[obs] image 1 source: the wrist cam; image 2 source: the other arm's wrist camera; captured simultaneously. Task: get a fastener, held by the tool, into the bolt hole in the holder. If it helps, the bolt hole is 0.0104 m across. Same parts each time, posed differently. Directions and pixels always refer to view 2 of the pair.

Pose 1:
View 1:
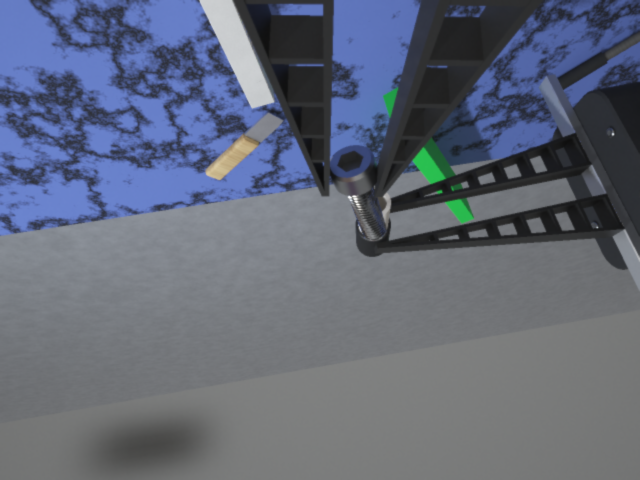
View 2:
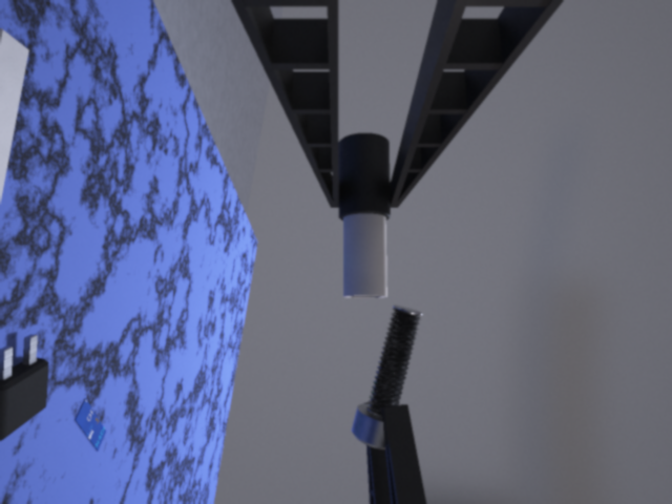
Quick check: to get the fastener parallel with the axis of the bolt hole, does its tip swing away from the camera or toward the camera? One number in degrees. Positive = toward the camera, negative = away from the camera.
-7.0
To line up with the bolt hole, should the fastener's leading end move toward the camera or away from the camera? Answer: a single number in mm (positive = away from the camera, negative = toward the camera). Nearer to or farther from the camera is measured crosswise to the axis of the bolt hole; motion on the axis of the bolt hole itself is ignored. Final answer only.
-5.1
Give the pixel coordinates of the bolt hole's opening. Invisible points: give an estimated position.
(365, 296)
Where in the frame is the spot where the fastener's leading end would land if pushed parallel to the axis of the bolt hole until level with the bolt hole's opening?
(407, 297)

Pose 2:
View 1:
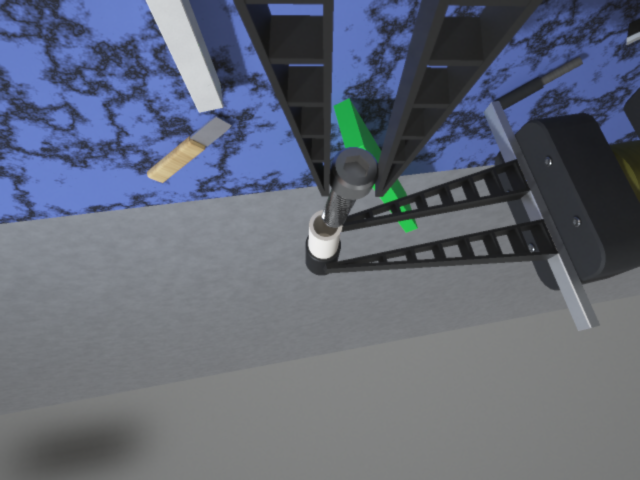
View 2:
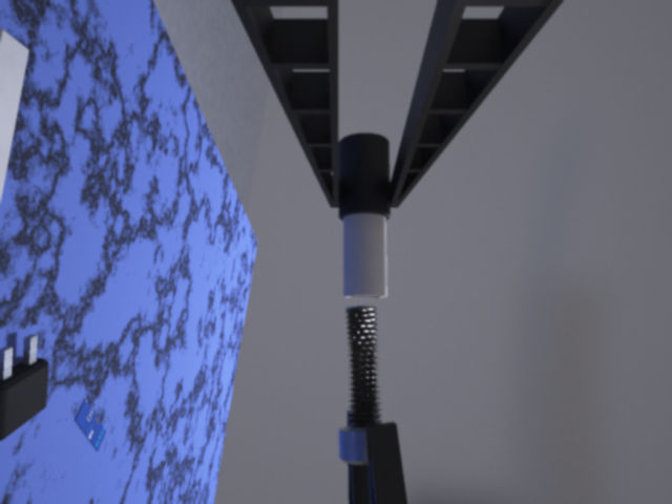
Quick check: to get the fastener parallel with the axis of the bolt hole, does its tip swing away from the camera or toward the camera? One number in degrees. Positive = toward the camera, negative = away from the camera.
6.0
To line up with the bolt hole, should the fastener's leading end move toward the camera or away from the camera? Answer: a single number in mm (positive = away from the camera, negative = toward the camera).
3.6
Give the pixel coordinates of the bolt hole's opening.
(365, 296)
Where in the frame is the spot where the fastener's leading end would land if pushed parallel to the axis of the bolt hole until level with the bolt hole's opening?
(361, 296)

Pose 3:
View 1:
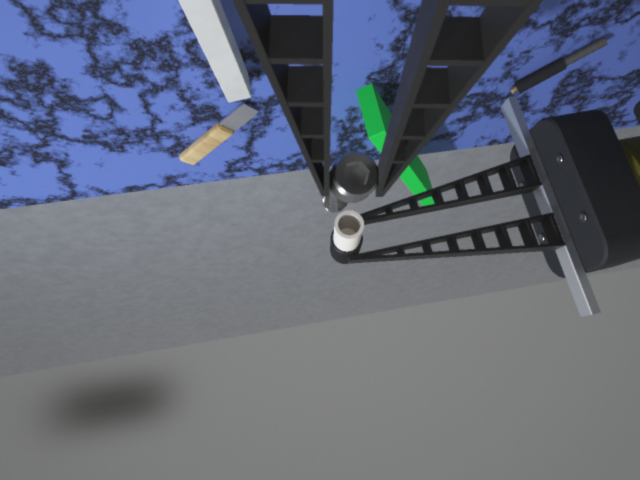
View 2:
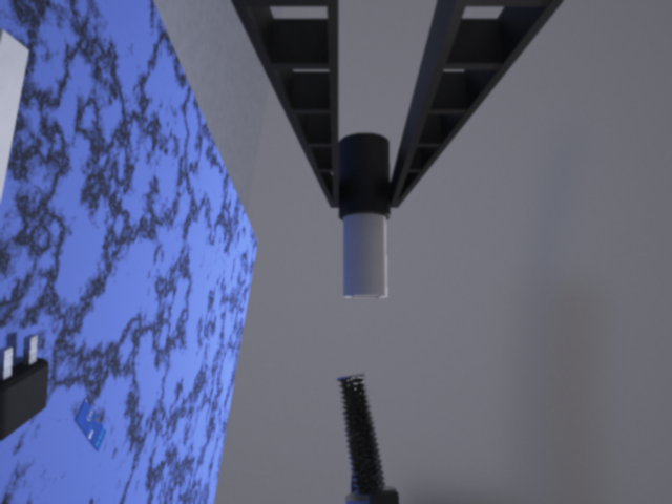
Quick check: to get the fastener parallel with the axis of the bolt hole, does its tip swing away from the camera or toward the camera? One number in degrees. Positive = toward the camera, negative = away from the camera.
6.2
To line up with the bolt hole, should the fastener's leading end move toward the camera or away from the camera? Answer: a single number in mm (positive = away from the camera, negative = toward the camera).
-6.5
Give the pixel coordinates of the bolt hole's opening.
(365, 296)
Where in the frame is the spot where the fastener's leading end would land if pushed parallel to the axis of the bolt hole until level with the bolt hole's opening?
(350, 298)
